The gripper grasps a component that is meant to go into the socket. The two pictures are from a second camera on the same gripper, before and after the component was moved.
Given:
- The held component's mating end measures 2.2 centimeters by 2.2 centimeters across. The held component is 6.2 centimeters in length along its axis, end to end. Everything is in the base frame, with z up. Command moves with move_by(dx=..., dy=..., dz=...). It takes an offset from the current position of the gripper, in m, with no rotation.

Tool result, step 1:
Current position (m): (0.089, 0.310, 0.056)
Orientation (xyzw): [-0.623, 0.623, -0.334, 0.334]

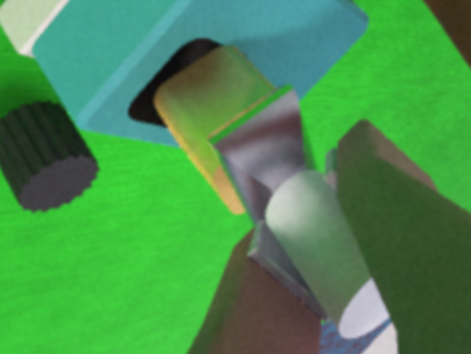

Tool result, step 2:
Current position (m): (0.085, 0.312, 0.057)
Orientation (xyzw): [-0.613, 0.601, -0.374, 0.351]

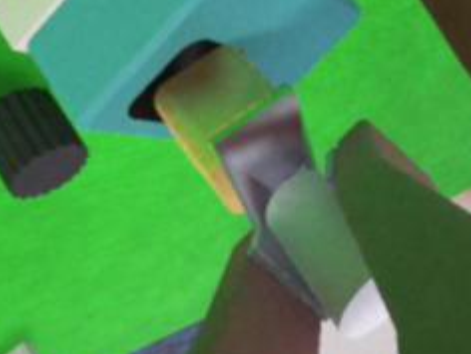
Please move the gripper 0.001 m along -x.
move_by(dx=-0.001, dy=0.000, dz=0.000)
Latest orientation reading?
[-0.613, 0.601, -0.374, 0.351]
